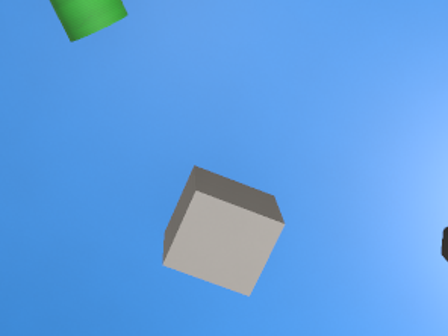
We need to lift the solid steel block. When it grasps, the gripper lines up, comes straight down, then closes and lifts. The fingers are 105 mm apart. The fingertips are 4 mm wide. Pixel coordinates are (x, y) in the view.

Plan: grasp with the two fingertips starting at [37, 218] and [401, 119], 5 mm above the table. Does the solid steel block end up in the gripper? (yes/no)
no
